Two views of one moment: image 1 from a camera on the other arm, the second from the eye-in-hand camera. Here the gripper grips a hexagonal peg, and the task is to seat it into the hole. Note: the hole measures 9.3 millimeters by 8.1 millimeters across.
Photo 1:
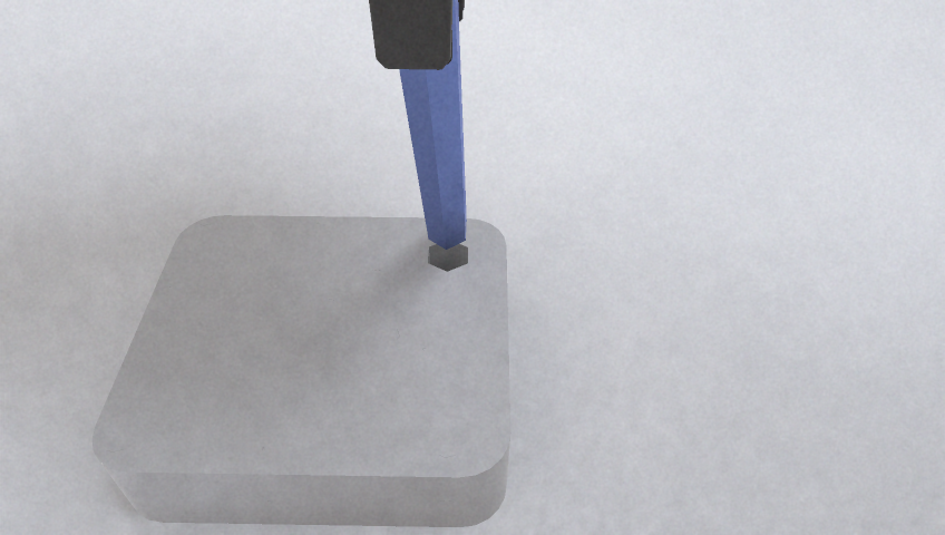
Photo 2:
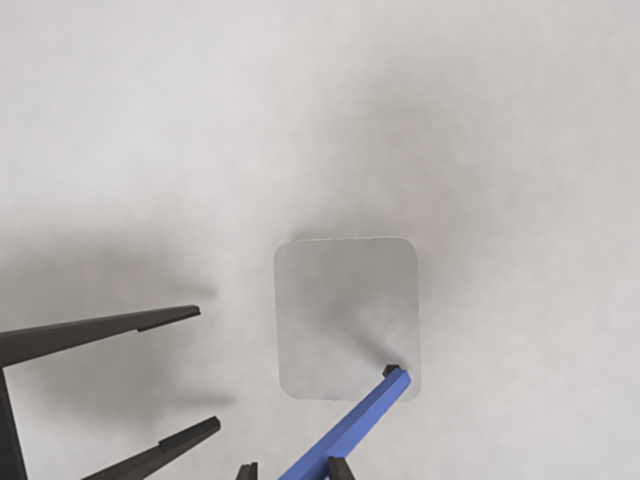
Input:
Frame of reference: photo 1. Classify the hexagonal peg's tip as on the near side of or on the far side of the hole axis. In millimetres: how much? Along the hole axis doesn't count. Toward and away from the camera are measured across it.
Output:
3.1 mm to the far side
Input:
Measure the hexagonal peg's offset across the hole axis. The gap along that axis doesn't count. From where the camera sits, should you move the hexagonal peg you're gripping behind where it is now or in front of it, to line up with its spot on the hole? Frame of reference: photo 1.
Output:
In front
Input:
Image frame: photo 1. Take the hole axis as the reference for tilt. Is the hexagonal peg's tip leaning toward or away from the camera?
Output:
It's leaning away from the camera.
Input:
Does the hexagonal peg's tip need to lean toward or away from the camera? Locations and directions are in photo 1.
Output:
It needs to lean toward the camera.
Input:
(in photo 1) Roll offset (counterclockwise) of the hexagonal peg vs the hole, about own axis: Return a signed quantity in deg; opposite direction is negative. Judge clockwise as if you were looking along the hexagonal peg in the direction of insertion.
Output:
-2
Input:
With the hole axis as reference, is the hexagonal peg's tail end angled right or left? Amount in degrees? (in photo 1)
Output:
2 deg left
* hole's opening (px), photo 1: [448, 255]
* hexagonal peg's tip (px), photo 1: [447, 230]
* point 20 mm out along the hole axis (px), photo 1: [445, 178]
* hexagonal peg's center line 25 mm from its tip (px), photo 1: [441, 172]
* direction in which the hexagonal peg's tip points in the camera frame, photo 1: [0.01, 0.34, 0.94]
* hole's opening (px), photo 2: [393, 374]
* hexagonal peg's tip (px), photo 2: [401, 378]
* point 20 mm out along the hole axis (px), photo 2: [395, 396]
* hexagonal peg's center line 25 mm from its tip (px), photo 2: [375, 405]
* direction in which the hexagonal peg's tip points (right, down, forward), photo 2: [0.55, -0.05, 0.83]
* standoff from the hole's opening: 4.1 mm
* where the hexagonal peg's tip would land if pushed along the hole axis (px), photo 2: [400, 374]
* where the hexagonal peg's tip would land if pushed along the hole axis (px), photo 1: [448, 244]
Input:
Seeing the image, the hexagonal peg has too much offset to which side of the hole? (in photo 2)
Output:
The right
